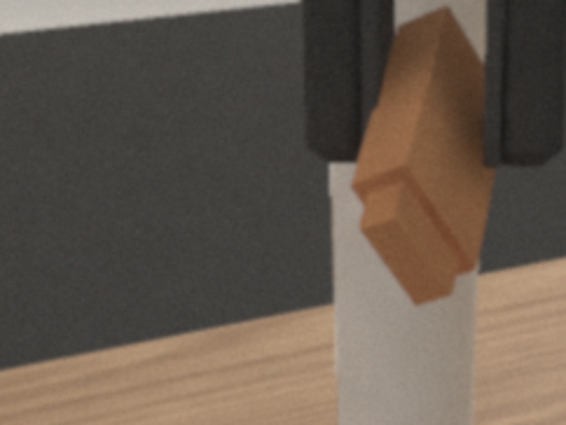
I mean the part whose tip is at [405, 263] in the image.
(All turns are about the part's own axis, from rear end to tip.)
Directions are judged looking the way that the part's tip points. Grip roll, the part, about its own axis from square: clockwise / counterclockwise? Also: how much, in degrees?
clockwise, 26°
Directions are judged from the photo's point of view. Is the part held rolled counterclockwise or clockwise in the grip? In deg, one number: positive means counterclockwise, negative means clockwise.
26
